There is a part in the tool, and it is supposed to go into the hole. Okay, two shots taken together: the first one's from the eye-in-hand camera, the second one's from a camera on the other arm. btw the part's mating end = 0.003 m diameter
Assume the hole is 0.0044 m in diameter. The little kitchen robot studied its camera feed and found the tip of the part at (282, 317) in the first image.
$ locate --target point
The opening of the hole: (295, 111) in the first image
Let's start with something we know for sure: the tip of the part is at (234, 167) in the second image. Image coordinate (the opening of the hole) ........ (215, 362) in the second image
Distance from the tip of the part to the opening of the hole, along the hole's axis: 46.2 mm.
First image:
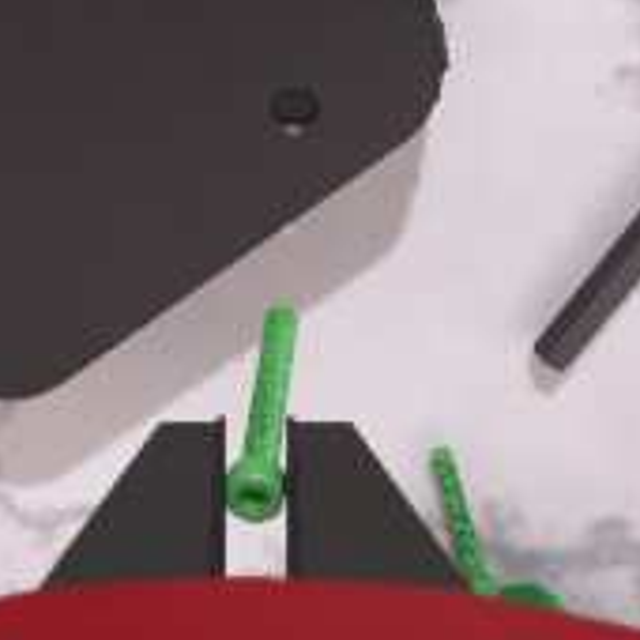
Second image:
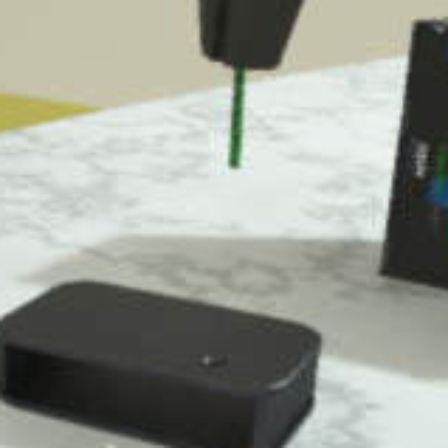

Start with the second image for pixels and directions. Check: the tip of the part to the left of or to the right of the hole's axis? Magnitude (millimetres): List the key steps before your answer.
Tip at (234, 167), hole at (215, 362)
Gap along the axis ≈ 46.2 mm
Pushed straight in, it lands at (216, 361)
Its miss has a component of 1.7 px to the right
Scale that way ≈ 4.3 px/mm
Offset = 1.7 / 4.3 = 0.4 mm
Answer: 0.4 mm right
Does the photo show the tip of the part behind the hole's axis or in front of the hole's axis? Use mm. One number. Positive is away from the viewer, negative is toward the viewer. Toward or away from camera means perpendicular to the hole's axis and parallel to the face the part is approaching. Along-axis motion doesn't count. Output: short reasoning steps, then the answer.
The second image: tip at (234, 167), hole at (215, 362)
The first image: tip at (282, 317), hole at (295, 111)
Let g be the gap along the axis, d the offset away from the second image's camera, and s the offset to the right in the second image
s ≈ 0.4 mm
In the second image it looks 42.6 mm out along the axis: 0.92 g + 0.39 d = 42.6
In the first image it looks 0.0 mm across the axis (right is positive): -0.88 d + 0.47 s = 0.0
Solving: g = 46.2 mm, d = 0.2 mm
Answer: +0.2
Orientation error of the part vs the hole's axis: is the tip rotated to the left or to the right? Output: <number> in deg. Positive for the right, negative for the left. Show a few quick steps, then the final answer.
Tip at (234, 167)
20 mm back along its center line: (239, 76)
If it were straight, that would be at (243, 77)
The difference has a component of 3.5 px to the left
At about 4.67 px/mm, that's 3.5 / 4.67 = 0.7 mm
Its tail end leans asin(0.7 / 20) = 2° that way, so its tip points to the right
Answer: +2
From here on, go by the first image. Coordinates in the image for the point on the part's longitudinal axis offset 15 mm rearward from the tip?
(267, 414)
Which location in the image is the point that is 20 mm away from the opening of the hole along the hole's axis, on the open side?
(290, 190)
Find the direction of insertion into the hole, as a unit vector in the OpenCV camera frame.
[0.04, -0.49, 0.87]
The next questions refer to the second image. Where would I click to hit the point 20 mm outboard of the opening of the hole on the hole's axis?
(222, 280)
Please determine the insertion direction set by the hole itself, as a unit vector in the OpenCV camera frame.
[-0.12, 0.91, 0.39]
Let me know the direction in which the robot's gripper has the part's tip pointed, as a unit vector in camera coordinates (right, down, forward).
[-0.08, 0.93, 0.36]
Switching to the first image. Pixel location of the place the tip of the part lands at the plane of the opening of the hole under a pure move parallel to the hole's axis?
(295, 107)
